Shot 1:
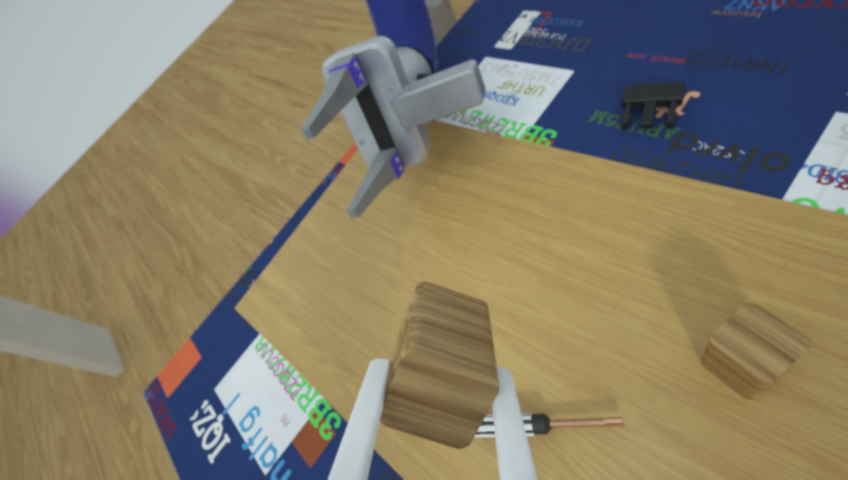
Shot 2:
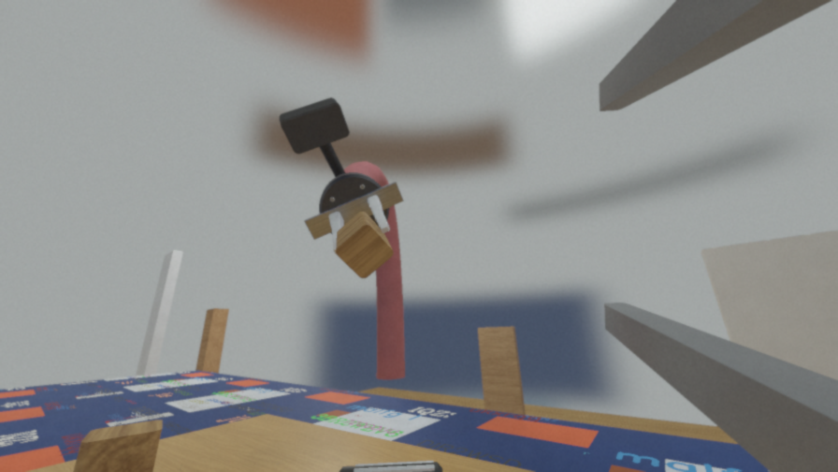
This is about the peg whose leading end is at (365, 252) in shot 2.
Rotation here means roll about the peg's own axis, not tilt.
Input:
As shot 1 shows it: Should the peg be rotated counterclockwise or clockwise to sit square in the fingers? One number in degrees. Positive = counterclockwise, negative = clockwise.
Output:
+17.4

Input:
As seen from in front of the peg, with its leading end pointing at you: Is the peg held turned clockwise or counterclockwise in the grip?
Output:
counterclockwise

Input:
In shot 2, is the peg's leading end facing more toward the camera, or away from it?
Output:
toward

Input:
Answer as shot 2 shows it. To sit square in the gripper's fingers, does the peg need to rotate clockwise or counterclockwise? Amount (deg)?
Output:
clockwise, 17.4°

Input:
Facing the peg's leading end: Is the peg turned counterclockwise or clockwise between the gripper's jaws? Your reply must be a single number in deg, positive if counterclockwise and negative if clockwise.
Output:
+17.4
